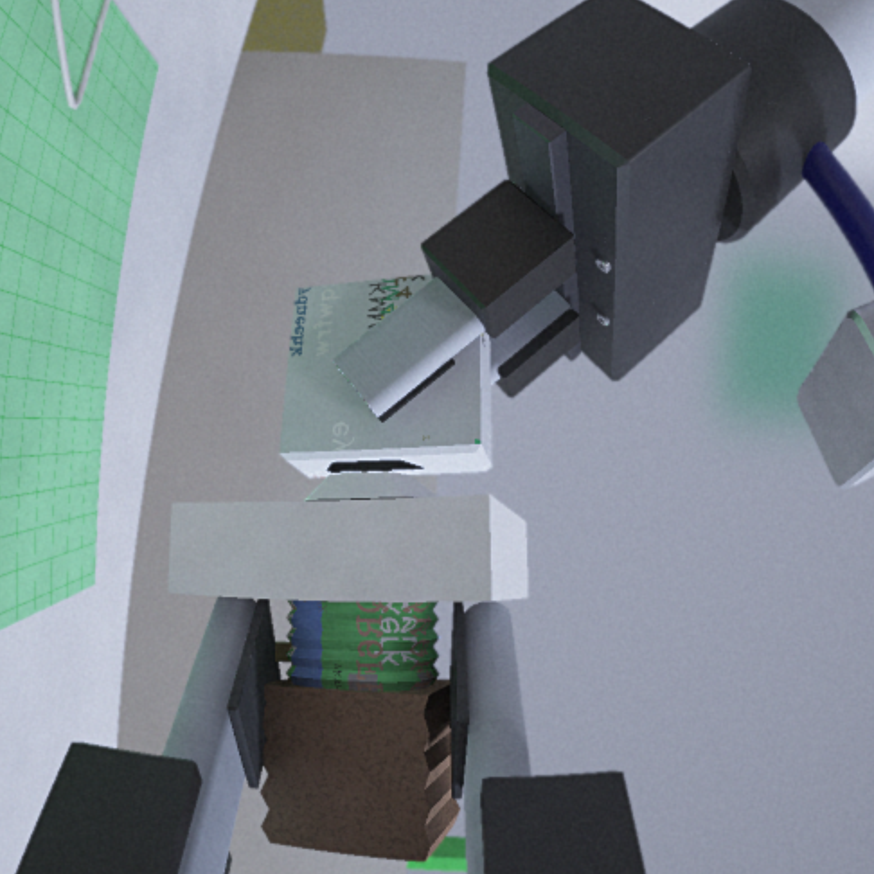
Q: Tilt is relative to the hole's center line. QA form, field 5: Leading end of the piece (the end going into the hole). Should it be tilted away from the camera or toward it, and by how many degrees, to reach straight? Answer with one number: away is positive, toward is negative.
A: 6°

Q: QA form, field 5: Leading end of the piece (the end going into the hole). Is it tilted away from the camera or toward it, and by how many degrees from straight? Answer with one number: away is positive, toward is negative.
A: -6°

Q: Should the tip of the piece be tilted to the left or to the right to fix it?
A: The tip should be tilted to the right.

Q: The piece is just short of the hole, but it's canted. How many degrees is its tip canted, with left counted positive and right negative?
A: +2°

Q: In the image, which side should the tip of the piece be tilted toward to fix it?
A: Right

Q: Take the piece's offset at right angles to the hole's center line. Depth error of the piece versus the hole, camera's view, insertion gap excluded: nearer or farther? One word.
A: nearer

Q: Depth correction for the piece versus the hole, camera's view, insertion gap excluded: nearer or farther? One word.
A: farther

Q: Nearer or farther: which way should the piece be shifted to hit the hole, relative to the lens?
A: Farther

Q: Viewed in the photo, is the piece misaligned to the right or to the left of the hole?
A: Left

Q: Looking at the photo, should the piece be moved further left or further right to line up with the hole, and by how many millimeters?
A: Further right, 1.5 mm

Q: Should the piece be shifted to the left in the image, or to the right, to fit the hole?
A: It should be shifted to the right.
